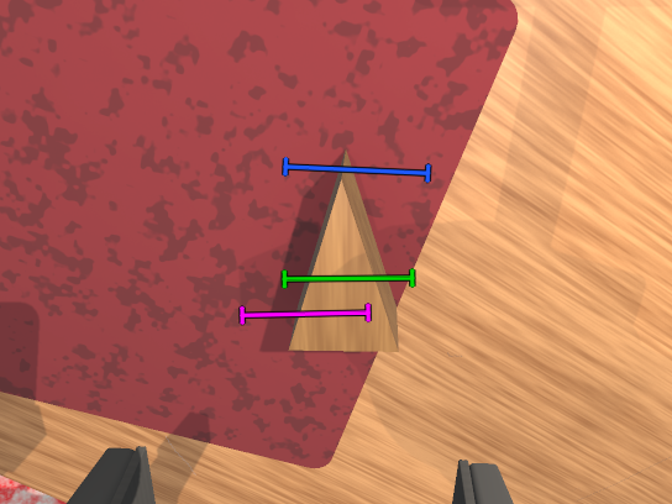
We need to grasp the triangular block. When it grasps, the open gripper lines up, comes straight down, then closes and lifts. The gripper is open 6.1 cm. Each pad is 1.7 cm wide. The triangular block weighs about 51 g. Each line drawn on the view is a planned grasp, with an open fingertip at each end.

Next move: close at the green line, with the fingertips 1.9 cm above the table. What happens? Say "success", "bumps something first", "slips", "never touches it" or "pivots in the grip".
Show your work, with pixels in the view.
Open fingertips: (284, 279) and (412, 277)
Way in: clear.
The fingers overlap it by 1.9 cm from their tips.
Width at the pads: 3.9 cm
Once gripped, the pads press on it about 15° from head-on.
Weight: about 51 g
Center of mass: (344, 277), 0.0 cm horizontally from the middle of where it's gripped
The pads can hold that.
Answer: success
